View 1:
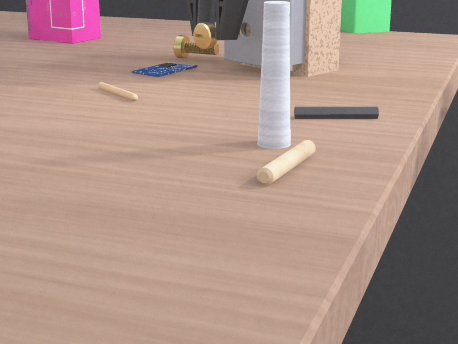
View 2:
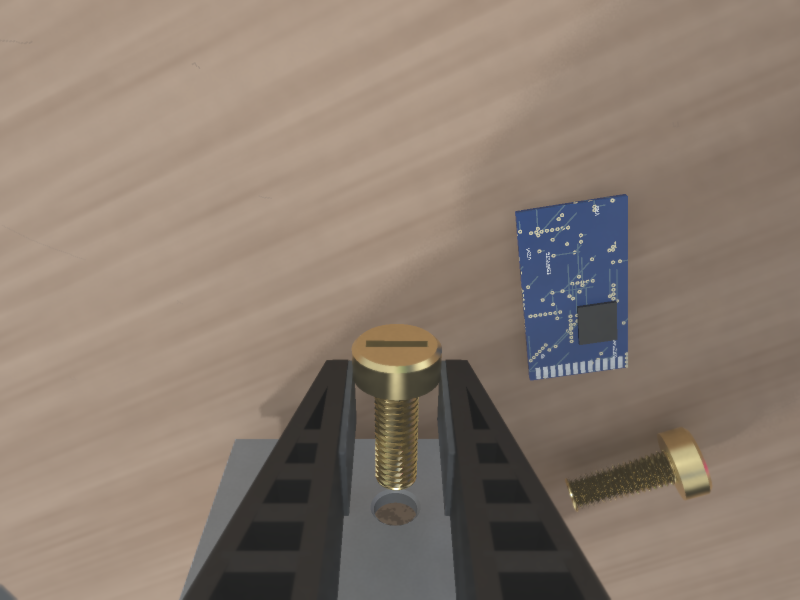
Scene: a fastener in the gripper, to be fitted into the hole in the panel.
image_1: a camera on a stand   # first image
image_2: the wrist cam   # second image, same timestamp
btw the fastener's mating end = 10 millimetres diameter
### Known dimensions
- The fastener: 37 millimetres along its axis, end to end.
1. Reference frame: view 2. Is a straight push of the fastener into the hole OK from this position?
Yes. It's lined up and straight, so push it straight in.
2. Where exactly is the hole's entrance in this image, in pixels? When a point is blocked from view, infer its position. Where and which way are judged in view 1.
(245, 30)
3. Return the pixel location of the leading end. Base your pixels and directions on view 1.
(236, 31)
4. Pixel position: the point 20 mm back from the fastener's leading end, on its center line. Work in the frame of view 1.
(217, 33)
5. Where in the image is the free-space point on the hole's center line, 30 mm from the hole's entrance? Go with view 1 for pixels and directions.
(217, 34)
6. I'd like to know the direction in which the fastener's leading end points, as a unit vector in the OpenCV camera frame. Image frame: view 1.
[0.71, -0.22, 0.67]
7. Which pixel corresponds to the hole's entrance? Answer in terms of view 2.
(395, 506)
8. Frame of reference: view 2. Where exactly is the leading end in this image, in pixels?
(396, 476)
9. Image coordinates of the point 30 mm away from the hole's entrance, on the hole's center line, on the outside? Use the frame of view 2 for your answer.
(395, 405)
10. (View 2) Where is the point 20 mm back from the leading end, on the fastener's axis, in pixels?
(396, 407)
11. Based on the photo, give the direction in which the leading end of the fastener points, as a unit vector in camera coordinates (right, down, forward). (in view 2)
[0.00, 0.89, 0.46]
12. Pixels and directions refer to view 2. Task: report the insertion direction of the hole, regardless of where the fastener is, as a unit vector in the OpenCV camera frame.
[0.00, 0.89, 0.46]
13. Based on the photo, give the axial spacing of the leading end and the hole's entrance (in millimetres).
9.6
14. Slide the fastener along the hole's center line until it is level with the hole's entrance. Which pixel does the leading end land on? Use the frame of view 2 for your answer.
(396, 506)
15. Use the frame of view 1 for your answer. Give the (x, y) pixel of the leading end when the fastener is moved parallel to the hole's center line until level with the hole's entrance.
(245, 30)
